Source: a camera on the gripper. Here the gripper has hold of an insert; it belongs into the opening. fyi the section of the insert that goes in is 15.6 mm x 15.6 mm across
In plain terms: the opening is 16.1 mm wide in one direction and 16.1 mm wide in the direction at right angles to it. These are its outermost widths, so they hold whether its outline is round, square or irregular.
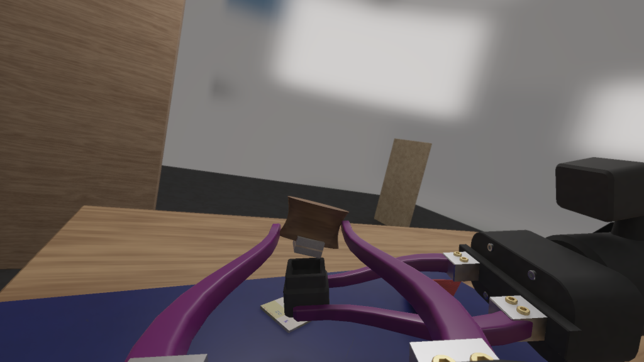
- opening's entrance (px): (305, 266)
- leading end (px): (305, 251)
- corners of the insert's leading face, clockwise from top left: (292, 244), (316, 249), (319, 258), (294, 252)
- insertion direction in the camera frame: [0.03, 0.98, 0.19]
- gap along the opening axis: 5.6 mm
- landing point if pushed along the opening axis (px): (306, 260)

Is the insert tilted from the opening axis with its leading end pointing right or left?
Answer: left

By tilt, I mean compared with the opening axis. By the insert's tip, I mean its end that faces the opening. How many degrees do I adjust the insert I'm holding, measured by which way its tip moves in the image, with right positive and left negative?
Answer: 17.9°

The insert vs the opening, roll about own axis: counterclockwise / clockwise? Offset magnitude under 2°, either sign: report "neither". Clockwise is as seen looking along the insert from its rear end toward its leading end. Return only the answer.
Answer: counterclockwise

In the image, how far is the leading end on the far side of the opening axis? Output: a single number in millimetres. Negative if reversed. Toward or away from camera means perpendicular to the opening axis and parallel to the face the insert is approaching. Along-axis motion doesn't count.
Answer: +7.6

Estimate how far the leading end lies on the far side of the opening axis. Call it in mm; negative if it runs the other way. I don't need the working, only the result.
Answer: +7.6

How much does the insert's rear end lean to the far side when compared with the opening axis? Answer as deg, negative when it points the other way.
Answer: +6.8

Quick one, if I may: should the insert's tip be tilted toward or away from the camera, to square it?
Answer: Away
